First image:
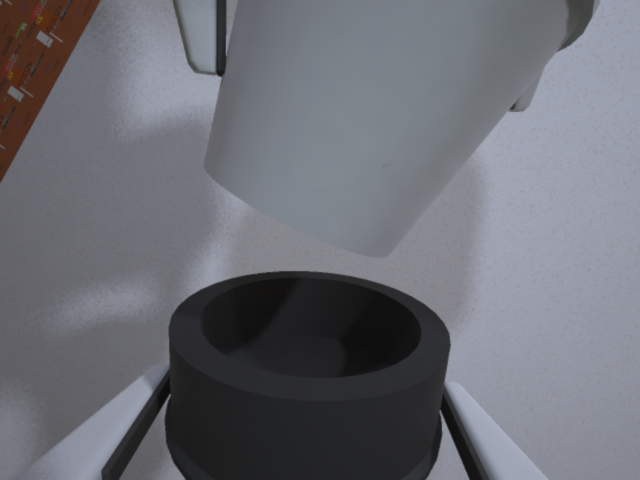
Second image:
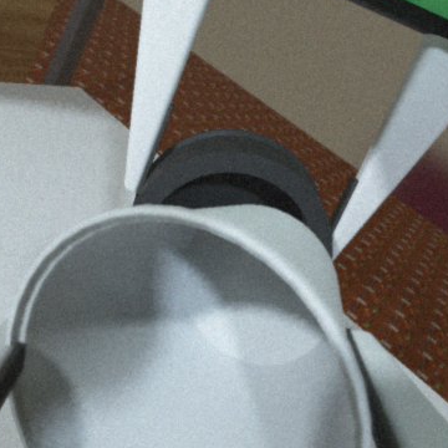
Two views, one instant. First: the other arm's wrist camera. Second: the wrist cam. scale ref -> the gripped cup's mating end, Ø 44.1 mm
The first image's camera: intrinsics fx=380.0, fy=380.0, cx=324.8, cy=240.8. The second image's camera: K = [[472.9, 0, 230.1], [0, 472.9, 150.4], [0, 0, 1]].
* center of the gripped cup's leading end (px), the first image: (301, 206)
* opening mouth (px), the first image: (312, 314)
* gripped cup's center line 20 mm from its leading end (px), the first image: (342, 121)
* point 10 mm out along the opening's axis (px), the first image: (314, 277)
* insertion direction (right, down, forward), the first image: [-0.07, 0.97, 0.24]
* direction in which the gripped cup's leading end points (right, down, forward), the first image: [-0.45, 0.87, 0.23]
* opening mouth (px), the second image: (228, 252)
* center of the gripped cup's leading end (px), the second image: (254, 286)
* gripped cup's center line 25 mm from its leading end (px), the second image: (221, 328)
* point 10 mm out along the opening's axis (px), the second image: (228, 268)
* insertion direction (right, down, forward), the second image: [-0.02, -0.26, 0.97]
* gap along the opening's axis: 29.0 mm
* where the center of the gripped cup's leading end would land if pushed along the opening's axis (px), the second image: (248, 238)
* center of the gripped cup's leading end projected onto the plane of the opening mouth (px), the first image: (294, 325)
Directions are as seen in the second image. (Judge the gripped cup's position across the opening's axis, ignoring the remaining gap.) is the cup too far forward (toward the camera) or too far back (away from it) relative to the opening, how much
too far forward, 4.6 mm
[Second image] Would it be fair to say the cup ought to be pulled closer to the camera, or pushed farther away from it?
pushed
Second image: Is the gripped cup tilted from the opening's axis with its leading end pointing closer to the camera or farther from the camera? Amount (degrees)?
11° farther
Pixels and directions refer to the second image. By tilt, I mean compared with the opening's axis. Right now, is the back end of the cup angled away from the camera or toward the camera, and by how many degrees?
Toward the camera, 11 degrees
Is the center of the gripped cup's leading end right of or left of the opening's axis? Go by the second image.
right
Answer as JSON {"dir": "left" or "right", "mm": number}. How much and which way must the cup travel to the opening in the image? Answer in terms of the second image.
{"dir": "left", "mm": 6.9}
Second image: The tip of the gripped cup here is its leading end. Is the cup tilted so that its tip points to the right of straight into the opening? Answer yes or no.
yes
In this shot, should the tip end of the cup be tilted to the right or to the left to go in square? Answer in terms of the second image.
It should be tilted to the left.
